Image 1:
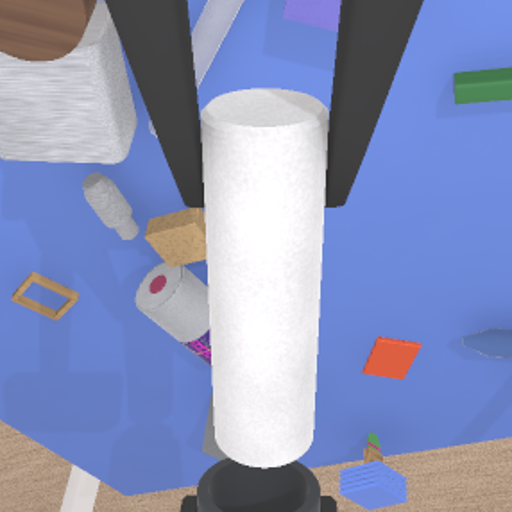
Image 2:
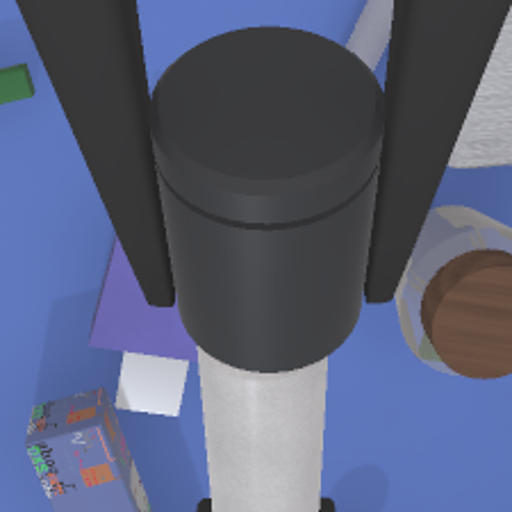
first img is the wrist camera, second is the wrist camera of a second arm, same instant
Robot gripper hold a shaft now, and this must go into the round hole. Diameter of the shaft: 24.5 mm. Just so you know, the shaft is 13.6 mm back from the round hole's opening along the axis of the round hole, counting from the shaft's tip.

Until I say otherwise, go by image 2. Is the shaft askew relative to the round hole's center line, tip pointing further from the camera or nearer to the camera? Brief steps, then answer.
Tip at (262, 326)
50 mm back along its center line: (265, 485)
If it were straight, that would be at (265, 450)
The difference has a component of 36.2 px nearer to the camera
At about 4.03 px/mm, that's 36.2 / 4.03 = 9.0 mm
Its rear end leans asin(9.0 / 50) = 10° that way, so its tip points further from the camera
=> further
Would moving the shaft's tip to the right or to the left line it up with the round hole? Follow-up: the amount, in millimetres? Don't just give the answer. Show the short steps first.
Tip at (262, 326), round hole at (269, 296)
Gap along the axis ≈ 13.6 mm
Pushed straight in, it lands at (261, 281)
Its miss has a component of 8.0 px to the left
Scale that way ≈ 5.89 px/mm
Offset = 8.0 / 5.89 = 1.4 mm
=> right, 1.4 mm
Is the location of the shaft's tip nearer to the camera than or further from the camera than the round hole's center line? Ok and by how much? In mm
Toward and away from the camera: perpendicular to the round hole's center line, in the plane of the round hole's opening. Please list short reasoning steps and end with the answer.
Image 2: tip at (262, 326), round hole at (269, 296)
Image 1: tip at (263, 434), round hole at (258, 487)
Let g be the gap along the axis, d the offset away from image 2's camera, and s the offset to the right in image 2
s ≈ -1.4 mm
In image 2 it looks 5.6 mm out along the axis: 0.59 g - 0.81 d - 0.01 s = 5.6
In image 1 it looks 12.6 mm out along the axis: 0.8 g + 0.6 d + 0.01 s = 12.6
Solving: g = 13.5 mm, d = 3.0 mm
=> further, 3.0 mm
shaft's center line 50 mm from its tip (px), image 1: (264, 261)
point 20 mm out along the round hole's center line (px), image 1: (258, 418)
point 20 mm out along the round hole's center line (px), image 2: (270, 359)
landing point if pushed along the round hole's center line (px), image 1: (264, 480)
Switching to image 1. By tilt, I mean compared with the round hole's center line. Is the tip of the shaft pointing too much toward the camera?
No
